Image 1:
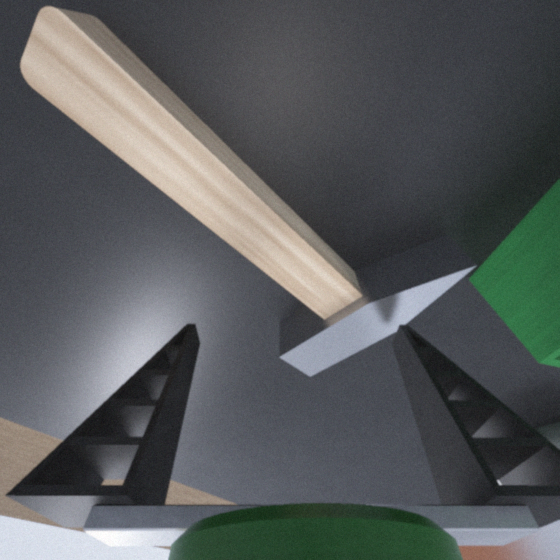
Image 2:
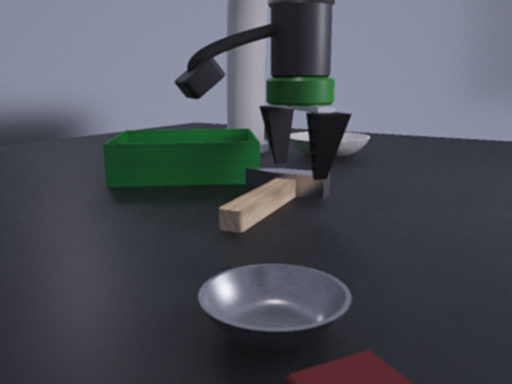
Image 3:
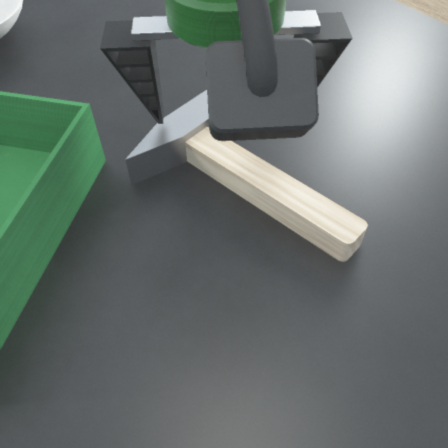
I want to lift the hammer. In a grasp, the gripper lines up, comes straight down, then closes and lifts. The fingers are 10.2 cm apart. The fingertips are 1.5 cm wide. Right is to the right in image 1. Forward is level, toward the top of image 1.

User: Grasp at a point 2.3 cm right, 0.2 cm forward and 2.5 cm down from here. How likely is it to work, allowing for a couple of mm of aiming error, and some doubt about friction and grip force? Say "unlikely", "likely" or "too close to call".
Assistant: too close to call
